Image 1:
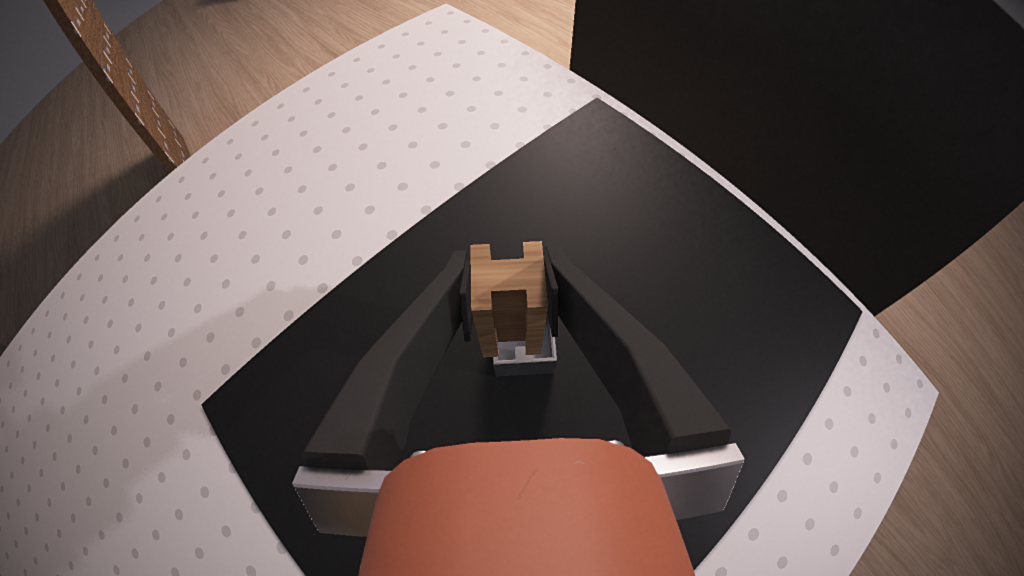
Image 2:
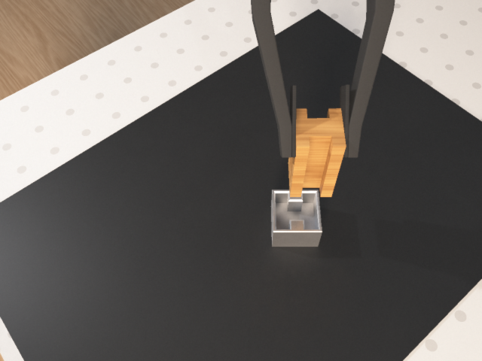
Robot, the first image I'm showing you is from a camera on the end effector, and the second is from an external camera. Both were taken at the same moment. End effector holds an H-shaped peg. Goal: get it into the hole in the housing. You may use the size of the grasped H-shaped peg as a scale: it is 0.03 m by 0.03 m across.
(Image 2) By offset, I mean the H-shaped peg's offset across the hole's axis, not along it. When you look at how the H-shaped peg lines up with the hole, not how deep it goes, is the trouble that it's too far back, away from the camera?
Yes

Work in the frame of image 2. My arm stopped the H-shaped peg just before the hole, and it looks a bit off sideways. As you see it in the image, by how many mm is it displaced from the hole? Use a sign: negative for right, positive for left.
-6 mm
